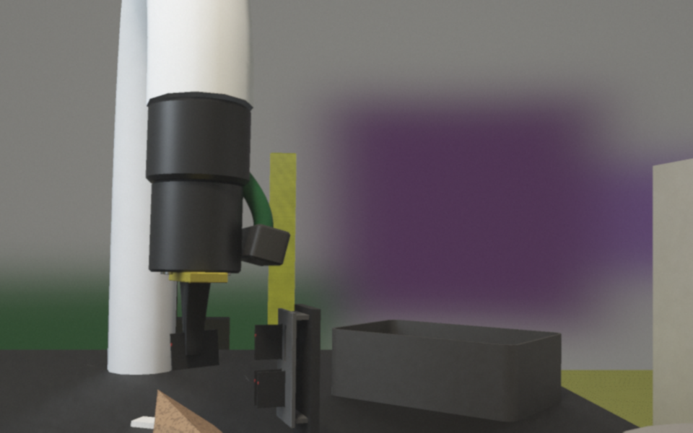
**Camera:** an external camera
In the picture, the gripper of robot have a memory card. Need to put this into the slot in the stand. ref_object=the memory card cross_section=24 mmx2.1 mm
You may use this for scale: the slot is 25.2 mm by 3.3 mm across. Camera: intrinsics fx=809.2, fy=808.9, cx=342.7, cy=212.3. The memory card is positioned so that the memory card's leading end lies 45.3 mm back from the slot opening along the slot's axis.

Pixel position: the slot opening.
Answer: (285,343)

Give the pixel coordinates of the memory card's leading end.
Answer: (218,347)

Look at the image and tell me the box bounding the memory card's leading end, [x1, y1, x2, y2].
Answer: [216, 329, 219, 365]

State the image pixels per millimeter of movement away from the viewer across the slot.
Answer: 0.4

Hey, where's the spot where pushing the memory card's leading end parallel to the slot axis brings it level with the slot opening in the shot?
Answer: (283,344)

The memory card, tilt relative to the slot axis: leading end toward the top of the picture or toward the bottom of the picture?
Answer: Up

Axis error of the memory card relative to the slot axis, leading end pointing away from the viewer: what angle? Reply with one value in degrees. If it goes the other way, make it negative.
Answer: 5.3

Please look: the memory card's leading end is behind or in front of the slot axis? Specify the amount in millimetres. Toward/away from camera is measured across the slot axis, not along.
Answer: Can't tell exactly from this view: probably between 3.0 mm in front and 9.0 mm behind. A closer look or another angle would help.

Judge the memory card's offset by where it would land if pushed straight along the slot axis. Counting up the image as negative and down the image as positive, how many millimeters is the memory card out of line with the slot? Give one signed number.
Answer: +1.0 mm

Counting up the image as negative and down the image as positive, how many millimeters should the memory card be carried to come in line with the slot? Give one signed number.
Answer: -1.0 mm

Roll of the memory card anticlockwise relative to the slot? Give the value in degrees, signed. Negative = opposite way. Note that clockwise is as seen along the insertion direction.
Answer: 2.6

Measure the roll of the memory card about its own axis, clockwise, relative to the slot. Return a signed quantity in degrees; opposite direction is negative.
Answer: -2.6
